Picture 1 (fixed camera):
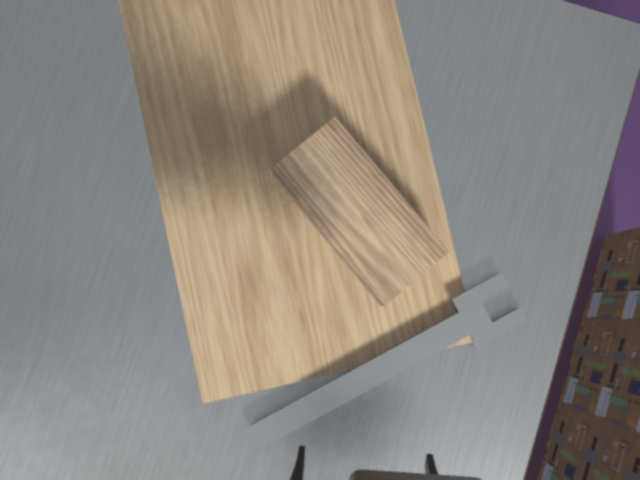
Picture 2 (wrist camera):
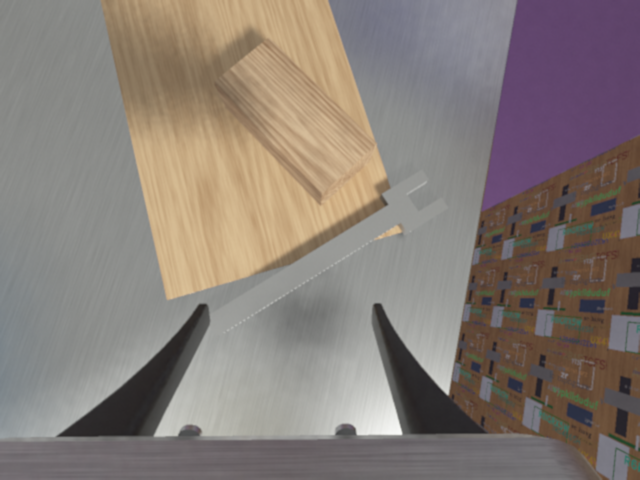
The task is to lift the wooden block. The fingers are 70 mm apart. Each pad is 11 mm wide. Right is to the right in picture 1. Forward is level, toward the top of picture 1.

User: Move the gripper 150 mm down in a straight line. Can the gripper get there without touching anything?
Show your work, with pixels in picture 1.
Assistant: Path of the gripper's tip: (365, 456) to (354, 417)
Height above the table: 156 mm to 6 mm
After 144 mm, a finger hits the wrench at (307, 420).
Answer: No
